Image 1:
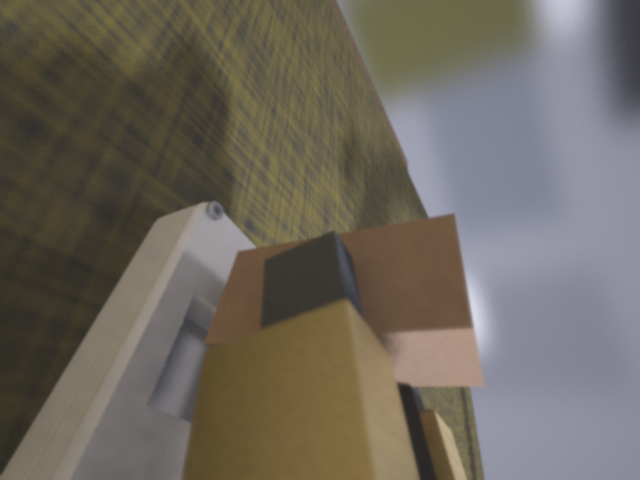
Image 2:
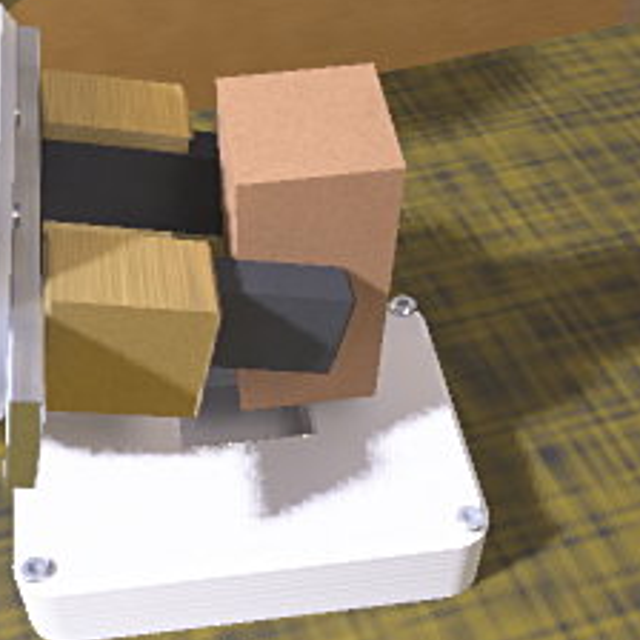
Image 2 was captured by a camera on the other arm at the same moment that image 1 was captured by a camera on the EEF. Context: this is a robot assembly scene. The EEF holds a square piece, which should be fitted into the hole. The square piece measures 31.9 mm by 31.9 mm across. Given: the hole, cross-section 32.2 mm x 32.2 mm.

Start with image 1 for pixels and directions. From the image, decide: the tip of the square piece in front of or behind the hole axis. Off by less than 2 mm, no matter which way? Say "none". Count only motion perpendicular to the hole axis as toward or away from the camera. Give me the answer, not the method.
Behind
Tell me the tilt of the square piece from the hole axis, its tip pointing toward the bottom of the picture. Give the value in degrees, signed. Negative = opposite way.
-2
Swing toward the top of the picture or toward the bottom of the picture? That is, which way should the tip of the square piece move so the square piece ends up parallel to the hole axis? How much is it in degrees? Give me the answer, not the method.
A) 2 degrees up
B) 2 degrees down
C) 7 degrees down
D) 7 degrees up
B
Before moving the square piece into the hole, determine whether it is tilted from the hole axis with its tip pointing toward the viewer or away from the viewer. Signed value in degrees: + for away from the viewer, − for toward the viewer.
-4
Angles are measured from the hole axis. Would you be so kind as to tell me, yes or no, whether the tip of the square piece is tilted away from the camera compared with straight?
No
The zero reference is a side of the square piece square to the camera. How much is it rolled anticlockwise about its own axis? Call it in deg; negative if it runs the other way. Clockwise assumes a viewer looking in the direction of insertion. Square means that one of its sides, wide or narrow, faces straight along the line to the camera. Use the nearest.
-31
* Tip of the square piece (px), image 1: [250, 319]
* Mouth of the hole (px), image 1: [212, 366]
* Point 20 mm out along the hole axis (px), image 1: [264, 363]
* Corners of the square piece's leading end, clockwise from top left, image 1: [237, 251], [282, 301], [262, 386], [203, 343]
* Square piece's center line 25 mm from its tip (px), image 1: [320, 313]
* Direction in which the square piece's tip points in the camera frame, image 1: [-0.92, 0.16, 0.37]
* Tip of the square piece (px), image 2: [298, 352]
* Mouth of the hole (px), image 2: [240, 391]
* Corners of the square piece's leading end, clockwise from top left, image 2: [226, 312], [351, 298], [375, 395], [242, 410]
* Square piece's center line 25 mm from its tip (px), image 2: [301, 278]
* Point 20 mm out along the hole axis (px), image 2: [237, 332]
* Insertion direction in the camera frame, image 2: [0.04, 0.60, 0.80]
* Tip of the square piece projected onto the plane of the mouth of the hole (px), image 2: [298, 382]
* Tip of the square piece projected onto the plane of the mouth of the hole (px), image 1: [225, 322]
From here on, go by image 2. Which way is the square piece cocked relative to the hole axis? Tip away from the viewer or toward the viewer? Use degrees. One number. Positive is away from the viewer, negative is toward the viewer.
+5
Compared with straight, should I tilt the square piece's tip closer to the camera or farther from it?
Closer to the camera.
